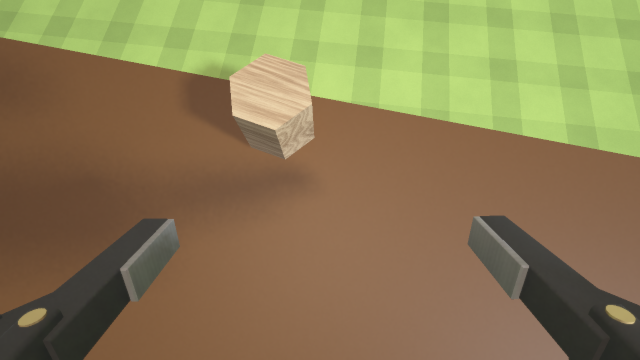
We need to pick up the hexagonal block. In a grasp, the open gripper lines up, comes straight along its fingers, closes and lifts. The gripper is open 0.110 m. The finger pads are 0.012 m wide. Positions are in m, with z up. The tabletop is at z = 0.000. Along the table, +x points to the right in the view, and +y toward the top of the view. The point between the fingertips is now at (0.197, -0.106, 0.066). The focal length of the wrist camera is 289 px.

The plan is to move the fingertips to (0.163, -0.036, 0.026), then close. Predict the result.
It's held firmly, and lifts cleanly.

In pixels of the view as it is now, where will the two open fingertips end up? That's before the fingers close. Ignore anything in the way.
(170, 121) and (358, 119)

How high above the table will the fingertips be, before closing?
0.026 m
